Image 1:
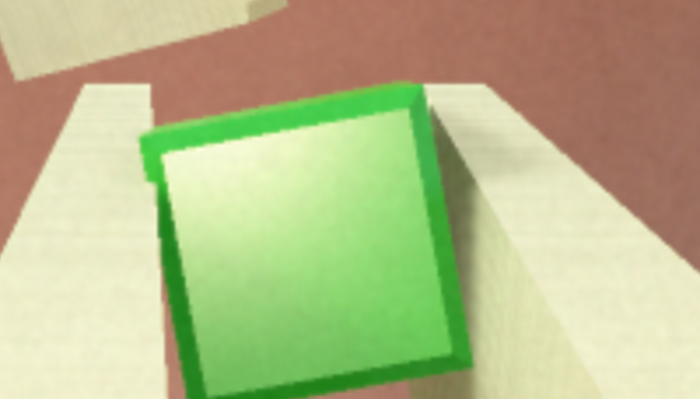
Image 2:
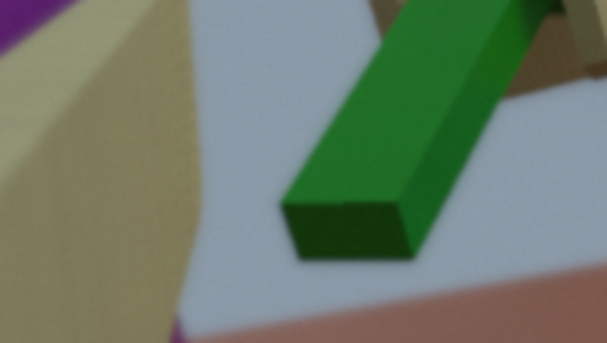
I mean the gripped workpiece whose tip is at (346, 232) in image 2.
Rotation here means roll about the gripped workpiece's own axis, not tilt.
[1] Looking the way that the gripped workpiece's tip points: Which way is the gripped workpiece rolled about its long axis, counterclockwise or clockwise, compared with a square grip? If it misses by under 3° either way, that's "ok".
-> Counterclockwise
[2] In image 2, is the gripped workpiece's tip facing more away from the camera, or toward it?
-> Toward
